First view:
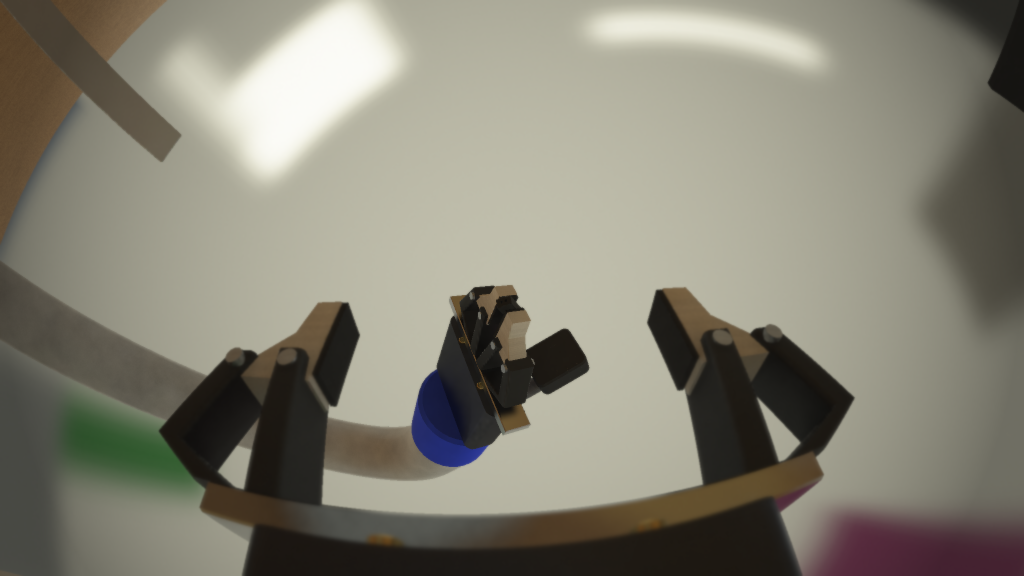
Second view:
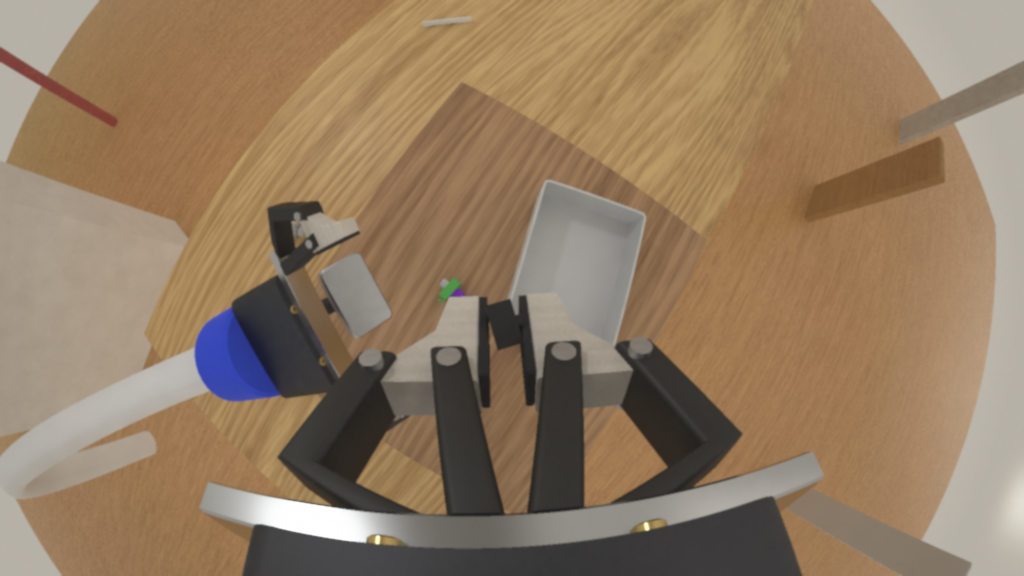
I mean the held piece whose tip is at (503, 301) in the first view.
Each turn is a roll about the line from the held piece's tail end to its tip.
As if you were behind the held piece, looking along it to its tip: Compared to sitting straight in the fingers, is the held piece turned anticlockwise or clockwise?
Anticlockwise

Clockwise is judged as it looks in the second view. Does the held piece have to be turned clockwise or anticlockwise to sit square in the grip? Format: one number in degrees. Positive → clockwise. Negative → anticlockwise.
14.1

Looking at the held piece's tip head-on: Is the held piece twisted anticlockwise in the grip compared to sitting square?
No

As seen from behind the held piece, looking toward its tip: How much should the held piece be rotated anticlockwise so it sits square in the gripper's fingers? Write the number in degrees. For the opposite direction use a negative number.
-14.1
